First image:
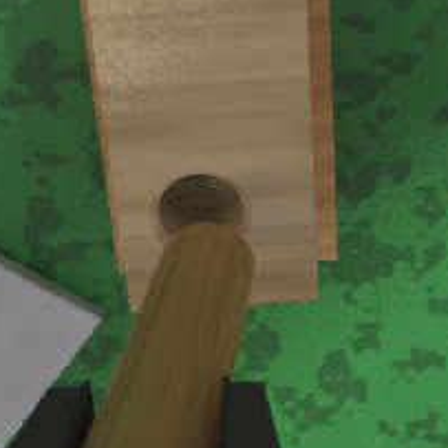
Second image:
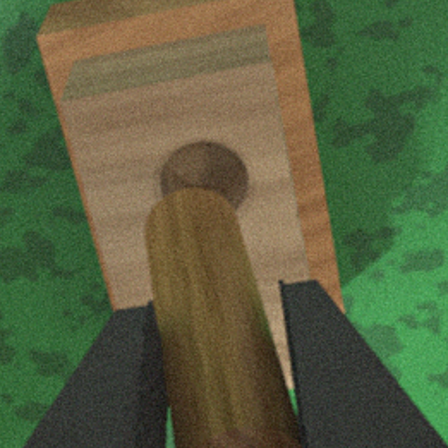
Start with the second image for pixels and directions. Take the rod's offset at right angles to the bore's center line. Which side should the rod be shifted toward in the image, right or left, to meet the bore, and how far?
Right, 2.1 mm
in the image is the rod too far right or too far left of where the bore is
too far left
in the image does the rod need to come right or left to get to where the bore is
right
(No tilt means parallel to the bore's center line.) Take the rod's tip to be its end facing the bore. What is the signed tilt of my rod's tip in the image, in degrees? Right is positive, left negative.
-7.4°
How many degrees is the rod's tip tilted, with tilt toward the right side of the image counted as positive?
-7.4°
